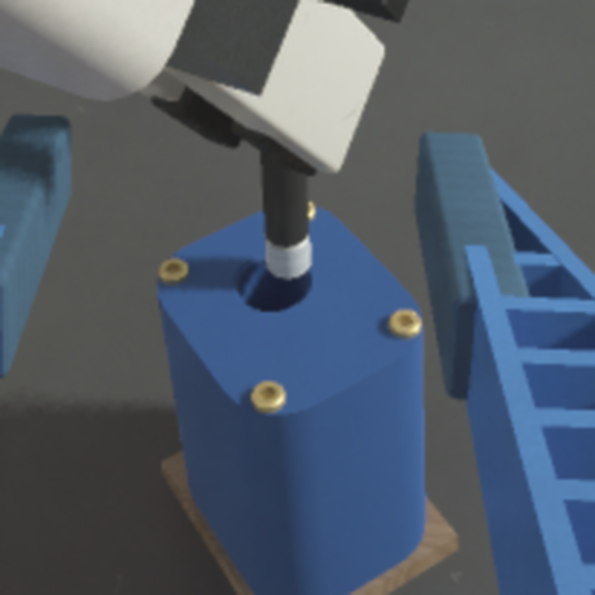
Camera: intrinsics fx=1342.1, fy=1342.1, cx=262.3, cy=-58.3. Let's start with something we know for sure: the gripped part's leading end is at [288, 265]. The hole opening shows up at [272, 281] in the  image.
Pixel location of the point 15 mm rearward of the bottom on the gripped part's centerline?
[285, 207]
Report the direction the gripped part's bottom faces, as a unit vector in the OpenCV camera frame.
[0.04, 0.84, 0.53]
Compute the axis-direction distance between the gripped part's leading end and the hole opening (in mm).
2.2
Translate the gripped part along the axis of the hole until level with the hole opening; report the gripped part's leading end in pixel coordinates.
[289, 274]
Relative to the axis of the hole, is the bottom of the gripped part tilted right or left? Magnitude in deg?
2° left
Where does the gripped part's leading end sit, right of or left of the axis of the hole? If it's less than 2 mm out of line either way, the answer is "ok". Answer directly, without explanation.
right
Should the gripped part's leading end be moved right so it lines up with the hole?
no
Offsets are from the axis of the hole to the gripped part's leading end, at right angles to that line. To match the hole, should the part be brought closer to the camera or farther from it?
Closer
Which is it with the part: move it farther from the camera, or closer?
Move it closer to the camera, 1.6 mm.
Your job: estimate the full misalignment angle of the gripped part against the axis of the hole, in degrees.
2
